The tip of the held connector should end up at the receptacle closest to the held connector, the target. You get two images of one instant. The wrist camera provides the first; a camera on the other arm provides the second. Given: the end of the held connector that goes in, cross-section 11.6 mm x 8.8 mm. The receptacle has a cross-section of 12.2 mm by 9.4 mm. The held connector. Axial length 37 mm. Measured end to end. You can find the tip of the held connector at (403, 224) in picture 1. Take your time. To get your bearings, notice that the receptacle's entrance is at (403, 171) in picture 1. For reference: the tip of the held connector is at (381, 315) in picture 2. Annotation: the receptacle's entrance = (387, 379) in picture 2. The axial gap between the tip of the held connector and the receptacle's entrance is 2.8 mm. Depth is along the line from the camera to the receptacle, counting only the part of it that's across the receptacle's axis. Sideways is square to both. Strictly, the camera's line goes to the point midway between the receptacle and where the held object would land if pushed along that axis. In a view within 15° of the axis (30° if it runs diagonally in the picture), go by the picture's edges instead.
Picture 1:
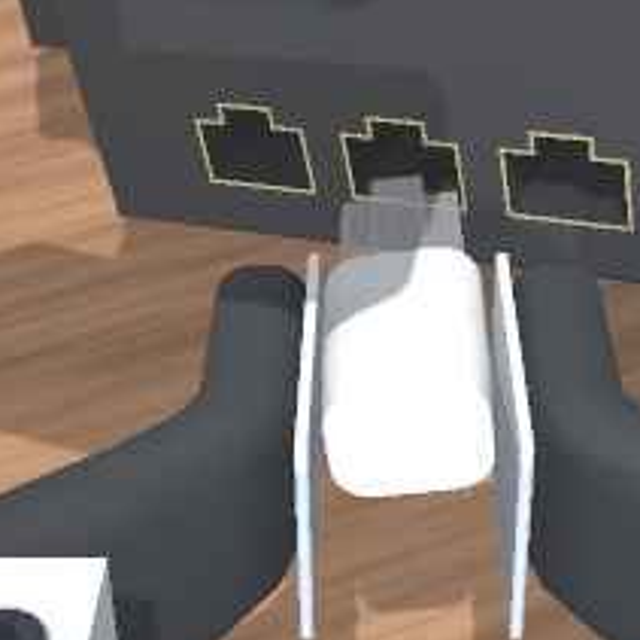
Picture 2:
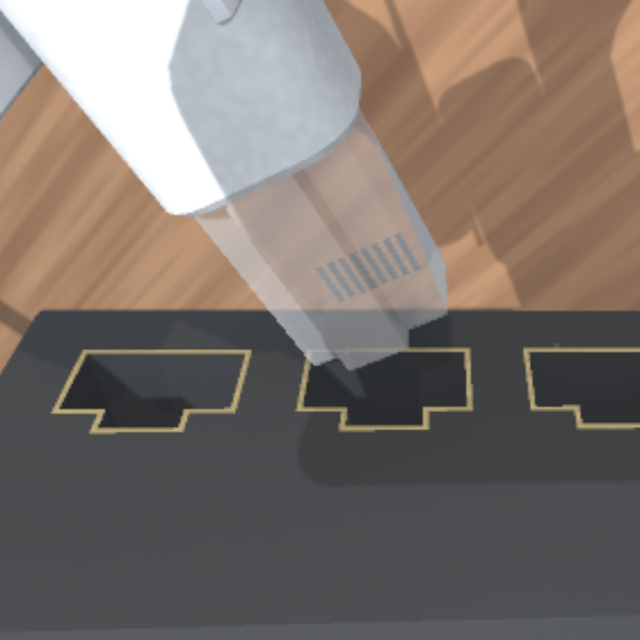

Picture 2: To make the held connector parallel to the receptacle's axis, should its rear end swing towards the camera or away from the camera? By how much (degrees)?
3.3° away
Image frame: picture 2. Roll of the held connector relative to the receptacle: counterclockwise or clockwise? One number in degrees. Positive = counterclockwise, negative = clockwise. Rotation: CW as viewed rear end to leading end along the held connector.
-0.7
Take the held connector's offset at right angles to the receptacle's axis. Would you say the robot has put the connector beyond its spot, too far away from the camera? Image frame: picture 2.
Yes
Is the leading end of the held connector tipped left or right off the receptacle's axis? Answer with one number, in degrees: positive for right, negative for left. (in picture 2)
25.5
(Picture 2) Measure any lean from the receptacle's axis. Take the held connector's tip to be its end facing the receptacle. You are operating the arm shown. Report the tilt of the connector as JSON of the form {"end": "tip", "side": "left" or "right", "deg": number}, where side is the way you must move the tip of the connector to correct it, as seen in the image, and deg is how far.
{"end": "tip", "side": "left", "deg": 25.5}
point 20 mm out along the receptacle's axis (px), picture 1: (318, 289)
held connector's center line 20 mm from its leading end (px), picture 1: (406, 331)
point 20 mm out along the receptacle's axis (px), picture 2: (364, 106)
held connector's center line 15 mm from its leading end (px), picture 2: (267, 146)
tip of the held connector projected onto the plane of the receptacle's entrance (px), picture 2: (384, 345)
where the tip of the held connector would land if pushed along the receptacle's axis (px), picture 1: (414, 209)
